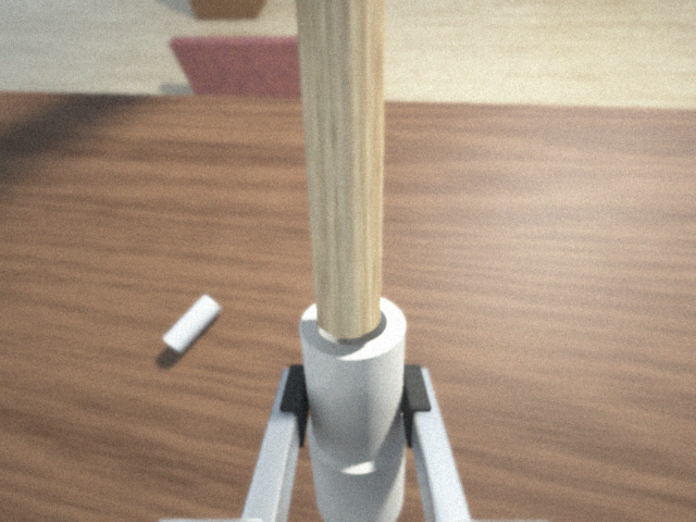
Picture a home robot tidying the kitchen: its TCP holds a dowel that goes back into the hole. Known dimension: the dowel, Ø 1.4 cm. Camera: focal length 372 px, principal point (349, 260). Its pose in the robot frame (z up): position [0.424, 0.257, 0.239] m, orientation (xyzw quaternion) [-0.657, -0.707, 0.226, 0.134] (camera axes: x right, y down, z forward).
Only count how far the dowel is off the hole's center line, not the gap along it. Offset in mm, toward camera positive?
4.7 mm

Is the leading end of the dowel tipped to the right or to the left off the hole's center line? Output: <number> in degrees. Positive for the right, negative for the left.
-1

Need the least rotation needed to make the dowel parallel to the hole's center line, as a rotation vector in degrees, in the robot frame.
[0, 4, 0]

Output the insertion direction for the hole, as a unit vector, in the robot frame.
[0.53, 0.00, -0.85]

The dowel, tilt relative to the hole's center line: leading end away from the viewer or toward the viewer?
toward

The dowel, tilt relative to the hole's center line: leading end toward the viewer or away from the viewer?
toward

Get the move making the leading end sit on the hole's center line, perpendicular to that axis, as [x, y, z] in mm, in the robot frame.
[-4.0, 0.0, -2.5]

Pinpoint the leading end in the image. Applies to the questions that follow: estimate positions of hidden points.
(348, 325)

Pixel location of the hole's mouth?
(352, 321)

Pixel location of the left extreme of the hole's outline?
(316, 323)

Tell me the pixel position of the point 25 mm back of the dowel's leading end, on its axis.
(345, 216)

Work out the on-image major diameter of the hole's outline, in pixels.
71

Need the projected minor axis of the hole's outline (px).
44

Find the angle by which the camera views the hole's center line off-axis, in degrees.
52

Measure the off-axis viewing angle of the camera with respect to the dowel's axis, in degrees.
56

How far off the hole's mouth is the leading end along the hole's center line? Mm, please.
2.6 mm

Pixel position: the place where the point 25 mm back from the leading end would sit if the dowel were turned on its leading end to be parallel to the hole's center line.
(343, 219)

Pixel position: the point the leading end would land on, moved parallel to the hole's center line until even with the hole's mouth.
(349, 334)
